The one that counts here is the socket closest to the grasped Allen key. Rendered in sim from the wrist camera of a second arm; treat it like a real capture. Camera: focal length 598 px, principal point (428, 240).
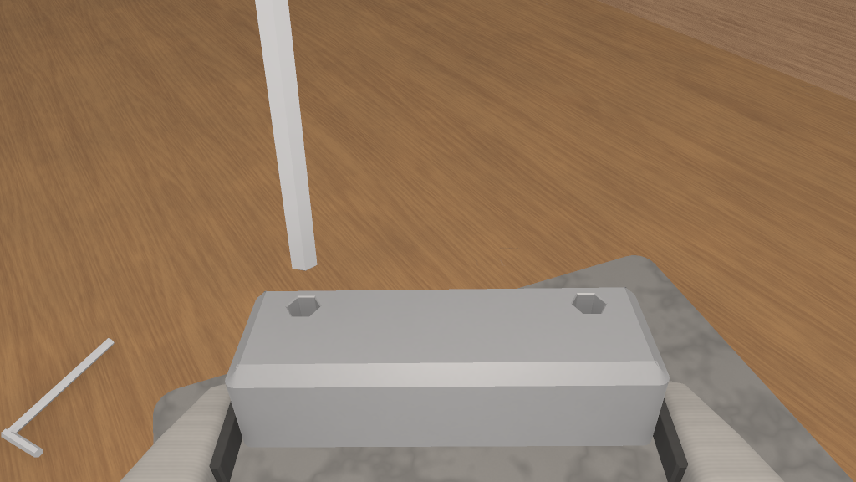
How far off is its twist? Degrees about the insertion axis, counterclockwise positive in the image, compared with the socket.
-14
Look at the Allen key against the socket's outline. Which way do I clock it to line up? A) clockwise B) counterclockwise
B
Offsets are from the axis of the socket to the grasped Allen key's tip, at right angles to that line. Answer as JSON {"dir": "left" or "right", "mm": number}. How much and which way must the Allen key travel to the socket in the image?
{"dir": "left", "mm": 1.3}
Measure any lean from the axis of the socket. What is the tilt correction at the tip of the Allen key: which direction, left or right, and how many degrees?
Right, 2°
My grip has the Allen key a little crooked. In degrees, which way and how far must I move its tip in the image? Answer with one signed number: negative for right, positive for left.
-2°
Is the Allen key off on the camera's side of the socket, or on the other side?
the other side
